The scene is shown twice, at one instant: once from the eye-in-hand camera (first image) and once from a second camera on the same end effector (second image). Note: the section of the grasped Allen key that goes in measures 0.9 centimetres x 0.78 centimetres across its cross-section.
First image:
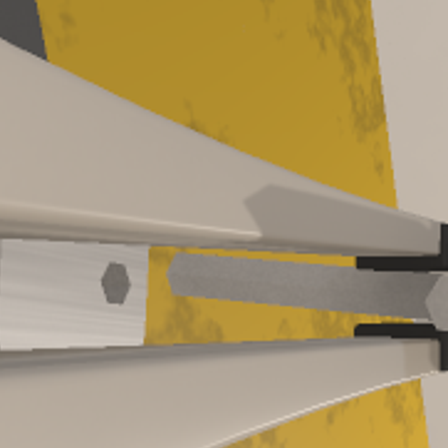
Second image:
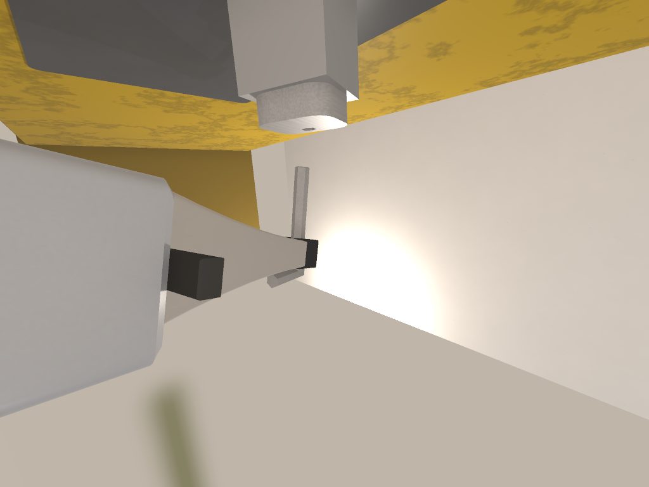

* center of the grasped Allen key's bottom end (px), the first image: (180, 273)
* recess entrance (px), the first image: (116, 283)
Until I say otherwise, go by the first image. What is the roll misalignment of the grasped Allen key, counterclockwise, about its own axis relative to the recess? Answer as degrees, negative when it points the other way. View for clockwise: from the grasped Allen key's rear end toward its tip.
5
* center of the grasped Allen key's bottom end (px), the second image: (302, 167)
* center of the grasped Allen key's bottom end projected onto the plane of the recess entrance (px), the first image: (74, 276)
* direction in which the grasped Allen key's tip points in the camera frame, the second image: [0.08, -0.98, -0.20]
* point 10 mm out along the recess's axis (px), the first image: (158, 282)
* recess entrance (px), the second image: (309, 129)
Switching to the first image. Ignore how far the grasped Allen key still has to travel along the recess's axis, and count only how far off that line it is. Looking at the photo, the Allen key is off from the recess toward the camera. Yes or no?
Yes
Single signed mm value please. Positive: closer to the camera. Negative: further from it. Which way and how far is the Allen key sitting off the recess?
12.2
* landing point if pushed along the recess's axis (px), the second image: (299, 126)
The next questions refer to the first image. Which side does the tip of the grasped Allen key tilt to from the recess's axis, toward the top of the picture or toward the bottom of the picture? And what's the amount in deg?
up, 6°
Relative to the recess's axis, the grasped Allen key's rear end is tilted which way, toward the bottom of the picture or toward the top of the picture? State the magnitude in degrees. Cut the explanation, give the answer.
down, 6°
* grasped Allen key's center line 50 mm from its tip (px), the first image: (419, 295)
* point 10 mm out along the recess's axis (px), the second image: (310, 146)
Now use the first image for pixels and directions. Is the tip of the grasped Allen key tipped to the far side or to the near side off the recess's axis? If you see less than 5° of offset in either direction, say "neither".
far side
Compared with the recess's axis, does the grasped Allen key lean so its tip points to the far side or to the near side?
far side
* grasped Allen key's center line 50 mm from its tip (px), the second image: (297, 246)
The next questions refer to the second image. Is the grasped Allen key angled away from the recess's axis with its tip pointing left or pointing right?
right
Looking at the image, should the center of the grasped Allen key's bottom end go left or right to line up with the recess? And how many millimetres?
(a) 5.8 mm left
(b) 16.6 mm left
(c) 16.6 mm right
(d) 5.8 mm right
d
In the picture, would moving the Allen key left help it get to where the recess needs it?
No
